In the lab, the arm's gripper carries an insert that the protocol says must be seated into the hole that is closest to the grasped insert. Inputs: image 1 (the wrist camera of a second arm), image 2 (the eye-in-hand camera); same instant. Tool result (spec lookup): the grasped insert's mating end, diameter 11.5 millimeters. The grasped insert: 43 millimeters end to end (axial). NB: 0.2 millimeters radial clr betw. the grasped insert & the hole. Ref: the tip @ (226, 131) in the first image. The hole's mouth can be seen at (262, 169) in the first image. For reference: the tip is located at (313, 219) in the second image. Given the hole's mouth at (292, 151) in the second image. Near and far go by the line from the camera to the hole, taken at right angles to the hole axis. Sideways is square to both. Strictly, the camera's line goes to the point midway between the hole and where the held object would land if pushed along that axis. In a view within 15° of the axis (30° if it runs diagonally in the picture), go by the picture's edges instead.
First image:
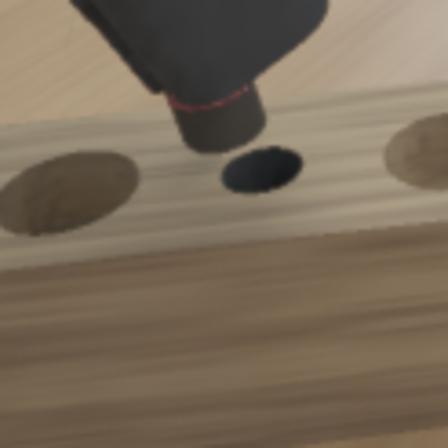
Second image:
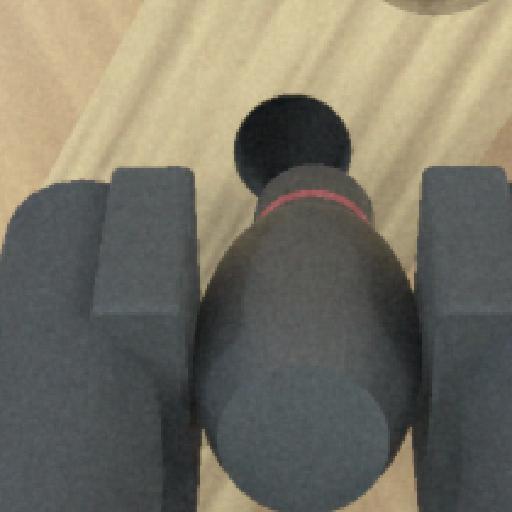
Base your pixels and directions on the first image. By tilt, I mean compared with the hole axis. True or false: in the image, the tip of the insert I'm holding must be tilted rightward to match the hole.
False
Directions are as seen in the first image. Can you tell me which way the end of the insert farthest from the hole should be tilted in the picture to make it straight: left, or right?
Right
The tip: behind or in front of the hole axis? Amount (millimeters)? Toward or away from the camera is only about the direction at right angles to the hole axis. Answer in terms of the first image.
In front, 3.1 mm
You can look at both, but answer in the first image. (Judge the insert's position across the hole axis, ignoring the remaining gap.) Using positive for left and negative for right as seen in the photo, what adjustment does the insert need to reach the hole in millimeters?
-3.4 mm
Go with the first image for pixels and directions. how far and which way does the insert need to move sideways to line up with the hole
3.4 mm right
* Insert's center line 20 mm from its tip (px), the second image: (309, 306)
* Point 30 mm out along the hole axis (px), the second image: (293, 242)
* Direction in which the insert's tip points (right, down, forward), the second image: [0.05, -0.41, 0.91]
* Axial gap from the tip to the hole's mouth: 9.6 mm
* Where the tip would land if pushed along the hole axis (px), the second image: (312, 191)
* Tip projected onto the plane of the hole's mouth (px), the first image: (241, 187)
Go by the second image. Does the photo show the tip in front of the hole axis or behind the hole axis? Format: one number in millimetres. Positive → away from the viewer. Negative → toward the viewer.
4.2
